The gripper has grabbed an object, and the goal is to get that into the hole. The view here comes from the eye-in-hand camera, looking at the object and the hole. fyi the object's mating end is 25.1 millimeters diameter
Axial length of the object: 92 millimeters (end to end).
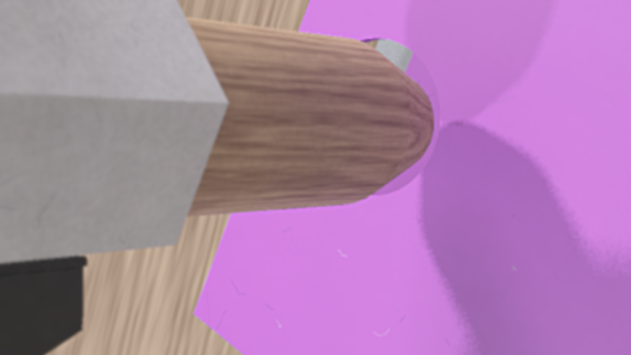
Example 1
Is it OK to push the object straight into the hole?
Not yet. Shift the object 14 mm to the far side. Then slide it straight in.

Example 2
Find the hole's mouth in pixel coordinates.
[371, 117]

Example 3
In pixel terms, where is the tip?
[392, 122]

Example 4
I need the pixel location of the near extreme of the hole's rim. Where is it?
[440, 118]

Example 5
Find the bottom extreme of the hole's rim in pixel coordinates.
[369, 195]

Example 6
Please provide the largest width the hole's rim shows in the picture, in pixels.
157 px

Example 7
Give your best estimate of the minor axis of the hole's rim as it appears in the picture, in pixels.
130 px

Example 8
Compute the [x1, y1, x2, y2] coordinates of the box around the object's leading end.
[353, 74, 434, 171]

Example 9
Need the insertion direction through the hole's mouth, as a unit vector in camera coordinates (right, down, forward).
[0.65, 0.00, 0.76]

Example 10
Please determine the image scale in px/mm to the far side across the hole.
4.7

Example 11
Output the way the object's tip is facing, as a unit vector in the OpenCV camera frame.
[0.65, 0.00, 0.76]

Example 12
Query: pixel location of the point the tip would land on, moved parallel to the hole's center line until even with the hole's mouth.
[438, 124]

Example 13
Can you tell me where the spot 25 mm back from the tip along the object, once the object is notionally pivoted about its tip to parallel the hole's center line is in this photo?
[295, 120]
